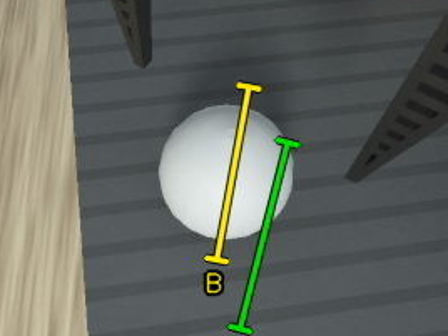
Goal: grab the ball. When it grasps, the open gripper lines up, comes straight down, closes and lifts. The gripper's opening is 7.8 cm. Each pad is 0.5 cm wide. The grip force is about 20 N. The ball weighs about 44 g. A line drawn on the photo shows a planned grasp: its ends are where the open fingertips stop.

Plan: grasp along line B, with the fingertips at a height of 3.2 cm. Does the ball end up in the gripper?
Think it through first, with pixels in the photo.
Open fingertips: [216, 259] and [248, 87]
Way in: clear.
The fingers overlap it by 2.0 cm from their tips.
Width at the pads: 4.9 cm
Once gripped, the pads press on it about 10° from head-on.
Weight: about 44 g
Center of mass: [225, 173], 0.3 cm horizontally from the middle of where it's gripped
The pads can hold that.
Answer: Yes
